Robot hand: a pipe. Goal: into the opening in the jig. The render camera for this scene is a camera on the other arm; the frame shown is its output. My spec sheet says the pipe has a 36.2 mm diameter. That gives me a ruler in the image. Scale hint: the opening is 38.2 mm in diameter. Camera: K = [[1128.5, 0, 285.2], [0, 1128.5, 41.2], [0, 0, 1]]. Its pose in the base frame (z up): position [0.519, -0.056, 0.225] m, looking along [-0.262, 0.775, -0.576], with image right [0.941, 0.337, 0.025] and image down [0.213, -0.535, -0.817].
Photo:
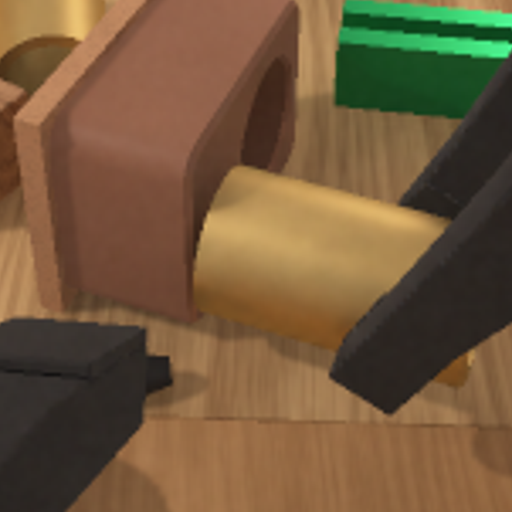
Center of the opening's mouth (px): (267, 128)
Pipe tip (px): (222, 237)
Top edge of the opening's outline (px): (285, 60)
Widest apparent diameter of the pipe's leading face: 151 px
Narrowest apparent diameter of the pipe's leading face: 41 px
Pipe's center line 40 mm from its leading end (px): (382, 282)
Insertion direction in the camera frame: [-0.94, -0.21, 0.26]
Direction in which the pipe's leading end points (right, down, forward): [-0.94, -0.21, 0.26]
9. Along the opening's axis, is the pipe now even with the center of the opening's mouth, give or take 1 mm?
No
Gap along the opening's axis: 3 mm
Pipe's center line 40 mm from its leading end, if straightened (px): (382, 282)
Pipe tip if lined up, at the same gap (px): (279, 131)
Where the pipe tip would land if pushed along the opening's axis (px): (209, 234)
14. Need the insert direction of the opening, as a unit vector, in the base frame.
[-1.00, 0.00, 0.00]
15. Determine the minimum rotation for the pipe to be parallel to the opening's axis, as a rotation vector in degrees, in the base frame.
[0, 0, 0]
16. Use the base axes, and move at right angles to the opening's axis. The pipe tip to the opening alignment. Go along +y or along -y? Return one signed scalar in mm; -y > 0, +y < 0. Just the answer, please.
-40
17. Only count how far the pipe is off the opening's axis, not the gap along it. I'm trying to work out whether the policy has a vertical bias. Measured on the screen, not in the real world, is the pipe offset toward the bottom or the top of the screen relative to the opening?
Bottom
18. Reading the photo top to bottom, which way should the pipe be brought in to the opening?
Toward the top
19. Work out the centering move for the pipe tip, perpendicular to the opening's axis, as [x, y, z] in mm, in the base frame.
[0.0, 39.8, 2.5]
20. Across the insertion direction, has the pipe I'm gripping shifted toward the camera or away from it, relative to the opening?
It has shifted toward the camera.
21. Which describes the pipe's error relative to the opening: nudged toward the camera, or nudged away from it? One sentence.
It's nudged toward the camera.
